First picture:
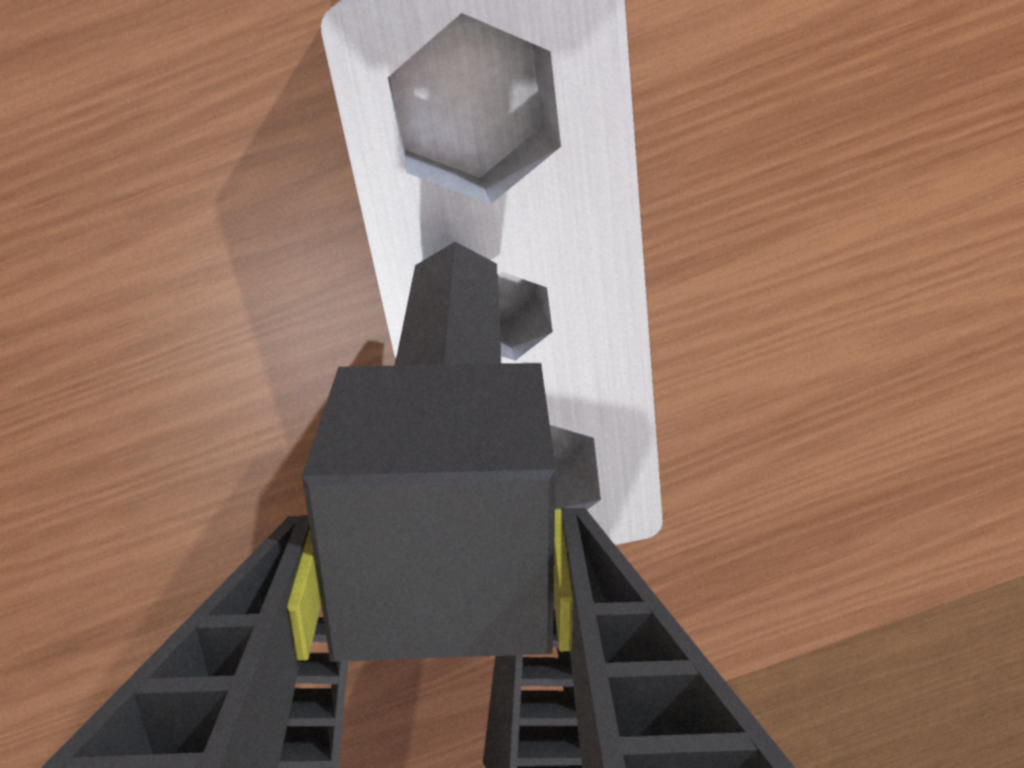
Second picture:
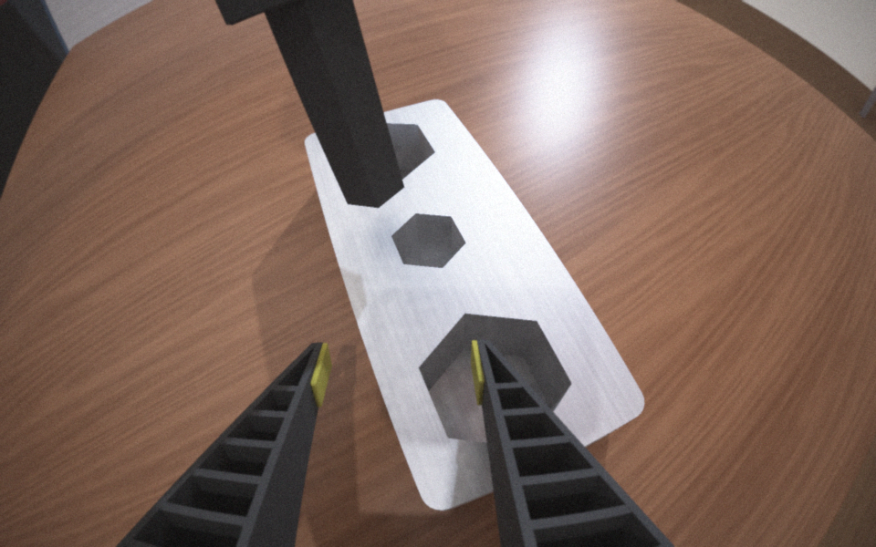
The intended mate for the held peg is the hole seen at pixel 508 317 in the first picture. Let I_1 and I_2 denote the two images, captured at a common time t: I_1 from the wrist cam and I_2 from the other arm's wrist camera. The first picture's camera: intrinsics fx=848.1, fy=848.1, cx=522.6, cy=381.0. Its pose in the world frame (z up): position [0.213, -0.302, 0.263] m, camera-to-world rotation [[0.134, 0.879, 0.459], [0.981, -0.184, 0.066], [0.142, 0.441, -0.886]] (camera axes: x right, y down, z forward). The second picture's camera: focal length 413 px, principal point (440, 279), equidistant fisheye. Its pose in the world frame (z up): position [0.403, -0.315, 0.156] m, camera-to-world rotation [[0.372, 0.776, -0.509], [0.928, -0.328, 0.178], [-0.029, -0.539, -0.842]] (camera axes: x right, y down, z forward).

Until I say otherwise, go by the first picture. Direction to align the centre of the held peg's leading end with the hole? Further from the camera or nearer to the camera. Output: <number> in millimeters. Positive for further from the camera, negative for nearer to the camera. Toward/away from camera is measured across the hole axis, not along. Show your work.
The first picture: leading end at (457, 286), hole at (508, 317)
The second picture: leading end at (373, 184), hole at (428, 239)
Let g be the gap along the axis, d the offset away from the first picture's camera, and s the offset to the right in the first picture
s ≈ -11.5 mm
In the first picture it looks -12.1 mm out along the axis: 0.39 g + 0.92 d + 0.05 s = -12.1
In the second picture it looks 22.1 mm out along the axis: 0.62 g - 0.72 d + 0.31 s = 22.1
Solving: g = 18.0 mm, d = -20.2 mm
Answer: +20.2
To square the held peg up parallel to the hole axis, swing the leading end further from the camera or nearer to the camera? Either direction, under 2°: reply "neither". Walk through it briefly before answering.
Leading end at (457, 286)
50 mm back along its center line: (450, 373)
If it were straight, that would be at (474, 367)
The difference has a component of 0.5 px further from the camera
At about 4.26 px/mm, that's 0.5 / 4.26 = 0.1 mm
Its rear end leans asin(0.1 / 50) = 0° that way
Answer: neither
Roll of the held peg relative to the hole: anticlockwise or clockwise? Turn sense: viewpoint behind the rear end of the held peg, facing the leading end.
Clockwise
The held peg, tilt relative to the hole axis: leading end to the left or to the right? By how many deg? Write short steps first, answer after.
Leading end at (457, 286)
50 mm back along its center line: (450, 373)
If it were straight, that would be at (474, 367)
The difference has a component of 24.6 px to the left
At about 4.73 px/mm, that's 24.6 / 4.73 = 5.2 mm
Its rear end leans asin(5.2 / 50) = 6° that way, so its leading end points to the right
Answer: 6° right
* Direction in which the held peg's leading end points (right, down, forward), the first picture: [-0.04, -0.47, 0.88]
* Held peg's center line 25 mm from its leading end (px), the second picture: (355, 133)
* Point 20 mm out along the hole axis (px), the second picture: (425, 203)
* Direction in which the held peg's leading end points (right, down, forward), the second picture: [0.12, 0.49, 0.86]
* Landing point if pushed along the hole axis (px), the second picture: (380, 215)
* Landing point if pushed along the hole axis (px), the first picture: (452, 264)
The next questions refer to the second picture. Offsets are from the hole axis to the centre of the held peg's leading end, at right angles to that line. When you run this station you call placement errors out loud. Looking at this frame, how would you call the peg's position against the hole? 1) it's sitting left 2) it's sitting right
1
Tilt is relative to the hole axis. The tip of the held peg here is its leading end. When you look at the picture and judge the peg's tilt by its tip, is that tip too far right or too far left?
The tip is too far right.
